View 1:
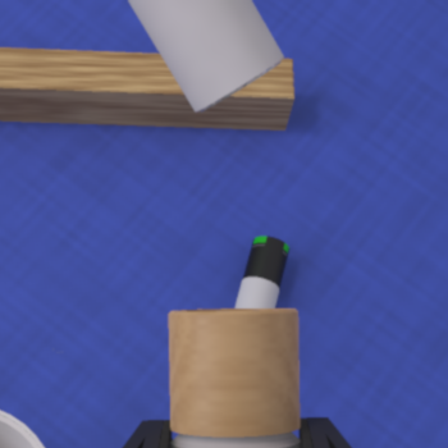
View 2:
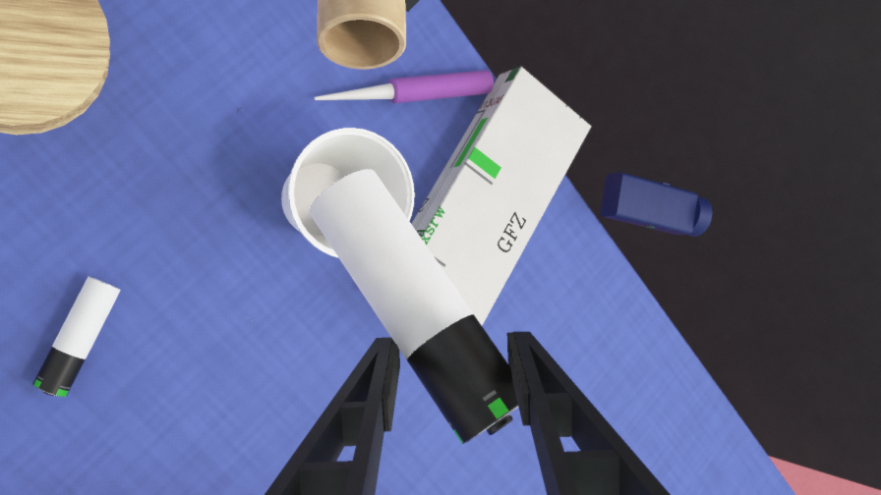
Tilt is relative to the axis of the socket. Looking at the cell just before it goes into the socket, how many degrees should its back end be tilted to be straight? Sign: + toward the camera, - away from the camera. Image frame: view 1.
-13°

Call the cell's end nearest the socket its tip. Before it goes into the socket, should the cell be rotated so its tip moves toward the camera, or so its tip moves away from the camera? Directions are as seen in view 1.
It should be rotated so its tip moves toward the camera.

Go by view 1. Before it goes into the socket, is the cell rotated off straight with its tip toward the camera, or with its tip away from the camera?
It's rotated with its tip away from the camera.

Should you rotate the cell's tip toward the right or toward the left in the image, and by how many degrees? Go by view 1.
Toward the left, 30°

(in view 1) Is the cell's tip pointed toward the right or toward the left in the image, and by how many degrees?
Toward the right, 30°

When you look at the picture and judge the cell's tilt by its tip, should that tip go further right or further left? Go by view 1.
The tip should go further left.

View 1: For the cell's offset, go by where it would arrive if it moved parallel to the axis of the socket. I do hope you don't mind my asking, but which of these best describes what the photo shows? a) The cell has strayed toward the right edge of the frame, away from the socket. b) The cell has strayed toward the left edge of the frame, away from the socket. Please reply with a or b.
a

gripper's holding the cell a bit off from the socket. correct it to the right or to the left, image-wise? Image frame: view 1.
to the left

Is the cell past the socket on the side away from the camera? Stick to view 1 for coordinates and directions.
Yes

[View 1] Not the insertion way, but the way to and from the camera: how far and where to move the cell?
4.7 mm closer to the camera
